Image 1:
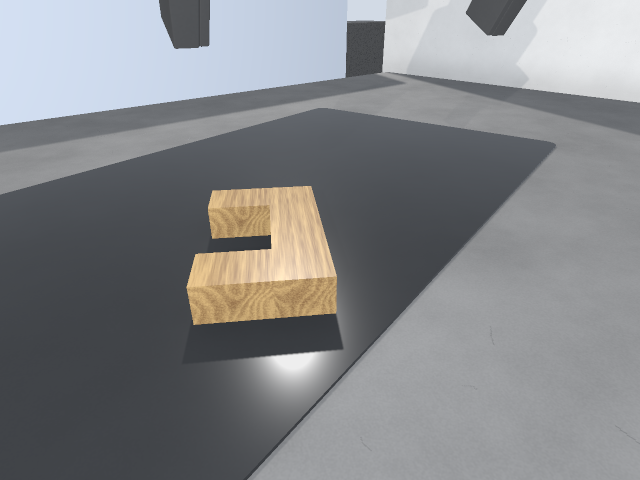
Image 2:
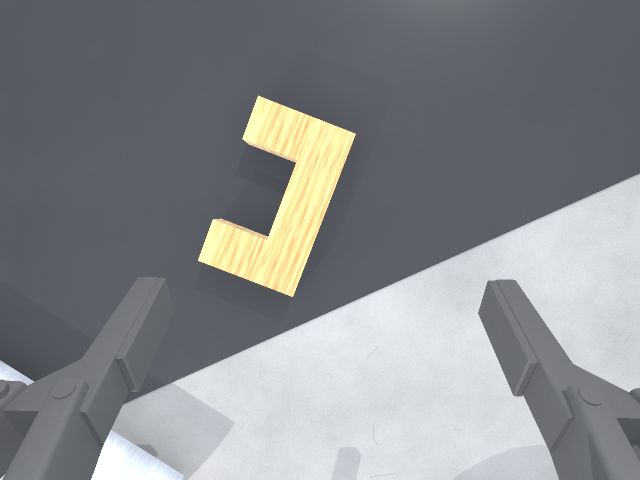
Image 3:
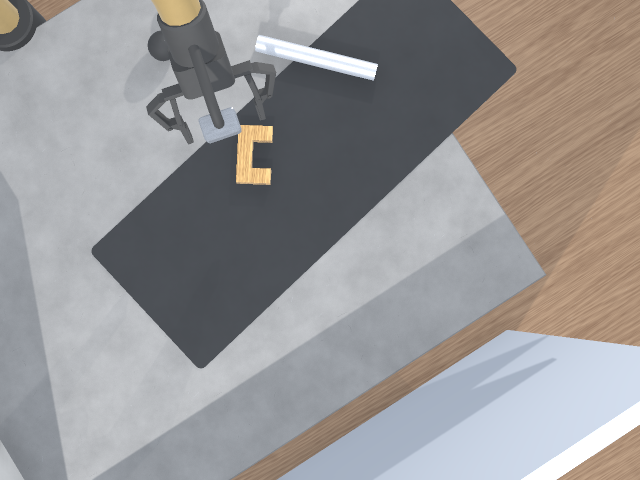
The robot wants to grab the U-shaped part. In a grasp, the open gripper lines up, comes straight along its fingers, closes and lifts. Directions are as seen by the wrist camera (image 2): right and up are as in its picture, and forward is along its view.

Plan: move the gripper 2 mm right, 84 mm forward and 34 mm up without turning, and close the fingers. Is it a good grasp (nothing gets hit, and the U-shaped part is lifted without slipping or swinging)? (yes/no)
no

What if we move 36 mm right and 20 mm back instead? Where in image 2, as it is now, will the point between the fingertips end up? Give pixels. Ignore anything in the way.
(463, 306)

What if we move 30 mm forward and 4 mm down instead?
(324, 296)
